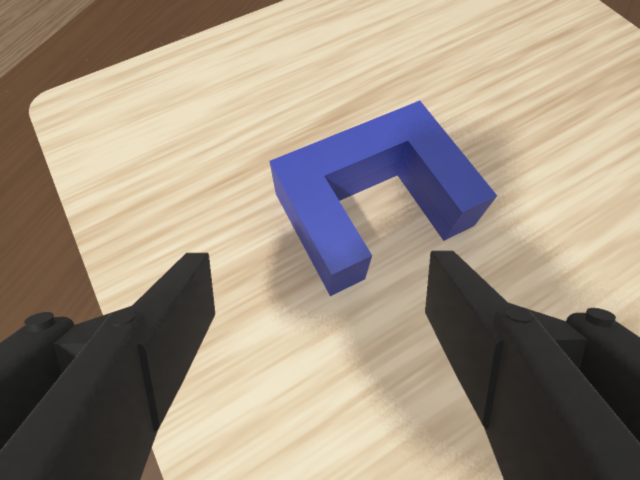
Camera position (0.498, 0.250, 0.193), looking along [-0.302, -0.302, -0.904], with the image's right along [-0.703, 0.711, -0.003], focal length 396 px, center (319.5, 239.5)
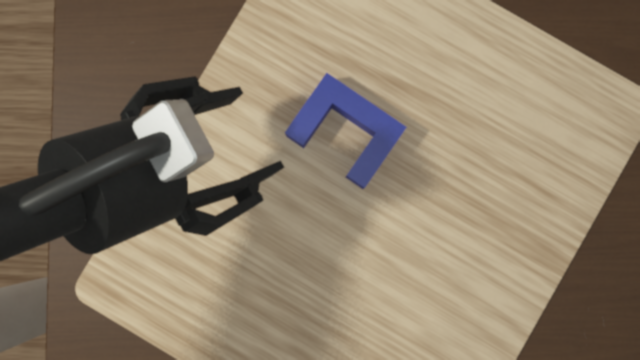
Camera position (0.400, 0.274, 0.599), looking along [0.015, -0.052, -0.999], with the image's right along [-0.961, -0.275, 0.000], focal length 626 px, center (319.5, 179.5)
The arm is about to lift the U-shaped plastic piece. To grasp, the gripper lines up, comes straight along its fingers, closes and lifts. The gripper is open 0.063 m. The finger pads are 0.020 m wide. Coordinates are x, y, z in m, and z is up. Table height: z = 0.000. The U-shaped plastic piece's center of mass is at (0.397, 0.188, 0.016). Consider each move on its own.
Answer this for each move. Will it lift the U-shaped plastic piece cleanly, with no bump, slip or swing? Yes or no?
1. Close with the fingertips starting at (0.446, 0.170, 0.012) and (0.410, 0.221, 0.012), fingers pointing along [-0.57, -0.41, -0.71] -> Yes
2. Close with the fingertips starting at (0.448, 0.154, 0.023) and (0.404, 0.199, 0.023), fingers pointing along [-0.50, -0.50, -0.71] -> Yes
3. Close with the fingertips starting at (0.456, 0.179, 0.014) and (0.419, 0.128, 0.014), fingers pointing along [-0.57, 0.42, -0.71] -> No
